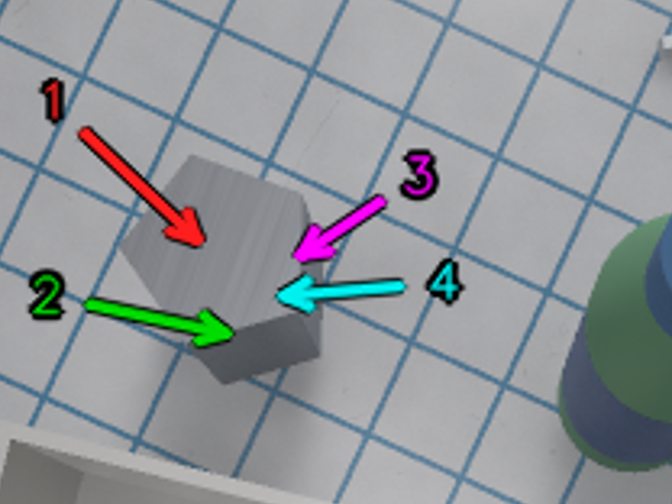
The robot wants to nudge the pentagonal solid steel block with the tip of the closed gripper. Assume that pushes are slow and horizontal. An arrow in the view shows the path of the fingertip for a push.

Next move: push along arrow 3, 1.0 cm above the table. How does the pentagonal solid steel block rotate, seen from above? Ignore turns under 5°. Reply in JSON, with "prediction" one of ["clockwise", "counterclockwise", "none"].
{"prediction": "none"}
